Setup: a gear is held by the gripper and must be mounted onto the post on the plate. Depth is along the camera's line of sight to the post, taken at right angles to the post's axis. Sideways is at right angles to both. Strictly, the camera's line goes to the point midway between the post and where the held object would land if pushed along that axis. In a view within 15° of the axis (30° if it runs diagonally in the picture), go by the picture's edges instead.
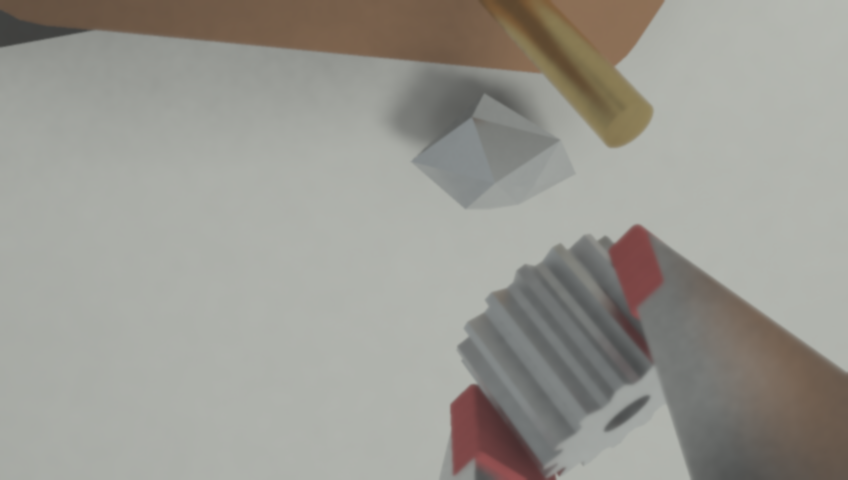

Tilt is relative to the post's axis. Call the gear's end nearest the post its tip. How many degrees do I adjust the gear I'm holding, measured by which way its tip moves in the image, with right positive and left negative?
3°
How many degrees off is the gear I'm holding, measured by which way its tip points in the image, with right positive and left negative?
-3°
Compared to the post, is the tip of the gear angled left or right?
Left.
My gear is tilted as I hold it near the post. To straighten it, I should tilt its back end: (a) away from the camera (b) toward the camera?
b
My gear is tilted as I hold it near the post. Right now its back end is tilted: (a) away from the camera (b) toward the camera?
a
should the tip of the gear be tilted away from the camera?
yes
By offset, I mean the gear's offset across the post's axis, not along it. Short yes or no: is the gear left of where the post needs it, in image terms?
Yes
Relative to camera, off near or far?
Far
